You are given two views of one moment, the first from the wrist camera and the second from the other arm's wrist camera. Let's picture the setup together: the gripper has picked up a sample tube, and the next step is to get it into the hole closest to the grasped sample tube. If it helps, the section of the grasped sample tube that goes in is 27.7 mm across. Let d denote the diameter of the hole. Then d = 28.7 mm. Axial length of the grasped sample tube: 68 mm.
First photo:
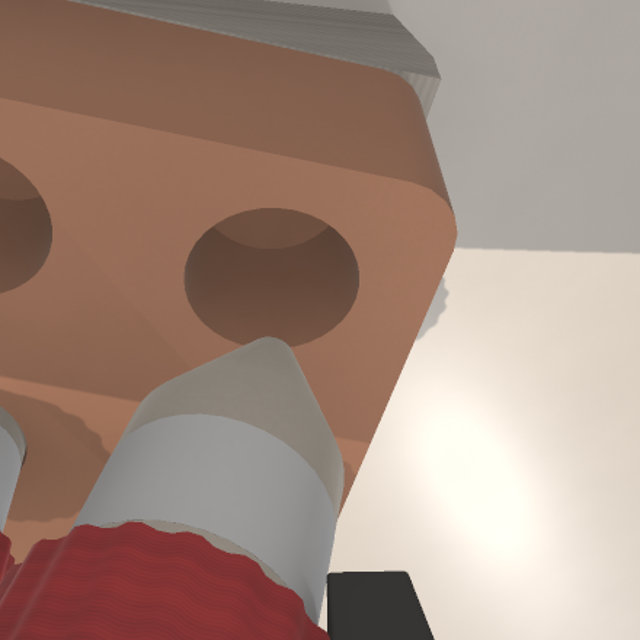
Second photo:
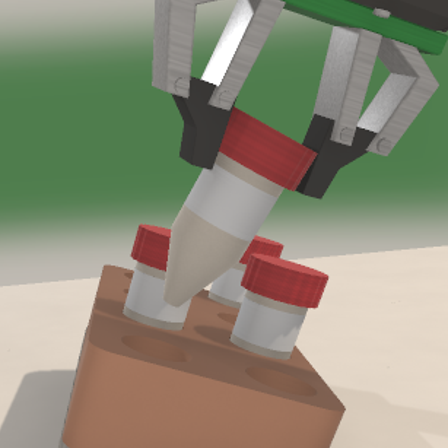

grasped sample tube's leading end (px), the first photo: [271, 357]
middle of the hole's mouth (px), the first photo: [271, 282]
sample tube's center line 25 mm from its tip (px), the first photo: [232, 464]
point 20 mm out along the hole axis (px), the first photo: [271, 364]
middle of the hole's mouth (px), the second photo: [156, 348]
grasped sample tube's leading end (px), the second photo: [170, 302]
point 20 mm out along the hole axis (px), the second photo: [171, 298]
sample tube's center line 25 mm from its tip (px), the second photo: [205, 243]
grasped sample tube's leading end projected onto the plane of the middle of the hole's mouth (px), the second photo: [156, 348]
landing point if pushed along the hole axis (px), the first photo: [270, 281]
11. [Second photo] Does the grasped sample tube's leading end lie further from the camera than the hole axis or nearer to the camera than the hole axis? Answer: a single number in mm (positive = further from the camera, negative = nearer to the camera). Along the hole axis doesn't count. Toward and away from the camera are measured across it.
-0.1
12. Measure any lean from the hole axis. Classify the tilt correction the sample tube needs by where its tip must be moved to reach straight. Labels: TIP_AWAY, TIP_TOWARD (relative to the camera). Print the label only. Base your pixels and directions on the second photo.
TIP_TOWARD
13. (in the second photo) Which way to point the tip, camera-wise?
Toward the camera.
